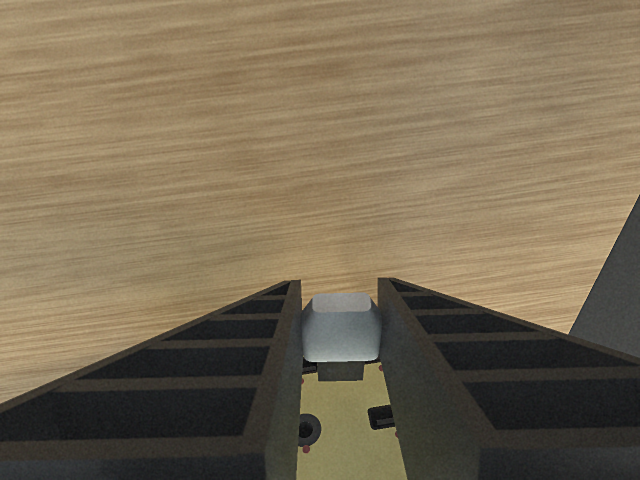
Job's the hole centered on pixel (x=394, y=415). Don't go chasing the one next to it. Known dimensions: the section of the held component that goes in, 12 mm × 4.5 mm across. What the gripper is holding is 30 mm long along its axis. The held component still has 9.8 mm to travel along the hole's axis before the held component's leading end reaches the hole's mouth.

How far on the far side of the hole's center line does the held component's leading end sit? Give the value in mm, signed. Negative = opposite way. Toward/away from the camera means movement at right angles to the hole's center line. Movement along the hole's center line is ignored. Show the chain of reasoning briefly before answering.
Tip at (340, 373), hole at (394, 415)
Gap along the axis ≈ 9.8 mm
Pushed straight in, it lands at (343, 392)
Its miss has a component of 25.1 px farther from the camera
Scale that way ≈ 3.45 px/mm
Offset = 25.1 / 3.45 = 7.3 mm
So: 7.3

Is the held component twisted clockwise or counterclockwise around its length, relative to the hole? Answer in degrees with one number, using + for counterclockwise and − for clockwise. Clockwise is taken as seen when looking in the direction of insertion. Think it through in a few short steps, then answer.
Across its tip, its midline runs from (317, 374) to (362, 373)
Matched to the hole, that would run from (318, 376) to (362, 371)
So it's rolled about 6° clockwise
So: -6

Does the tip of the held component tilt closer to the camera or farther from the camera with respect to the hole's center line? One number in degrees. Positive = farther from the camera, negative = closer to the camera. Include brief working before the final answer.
If it were straight, the held component would be seen about 32° from end-on
It's seen about 30° from end-on
Its rear end leans 32 - 30 = 2° closer to the camera, so its tip points farther from the camera
So: 2

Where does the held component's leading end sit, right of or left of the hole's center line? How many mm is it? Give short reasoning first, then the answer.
Tip at (340, 373), hole at (394, 415)
Gap along the axis ≈ 9.8 mm
Pushed straight in, it lands at (343, 392)
Its miss has a component of 48.9 px left
Scale that way ≈ 3.62 px/mm
Offset = 48.9 / 3.62 = 13.5 mm
So: Left, 13.5 mm

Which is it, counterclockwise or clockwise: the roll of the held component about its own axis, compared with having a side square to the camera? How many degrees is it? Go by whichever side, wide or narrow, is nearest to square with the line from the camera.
Counterclockwise, 4°
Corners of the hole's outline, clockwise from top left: (369, 410), (414, 403), (419, 420), (373, 427)
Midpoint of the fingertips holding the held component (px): (339, 312)
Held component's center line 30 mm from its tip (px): (341, 302)
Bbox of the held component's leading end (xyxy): [317, 365, 363, 382]
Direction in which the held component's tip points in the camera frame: [0.02, 0.75, 0.67]
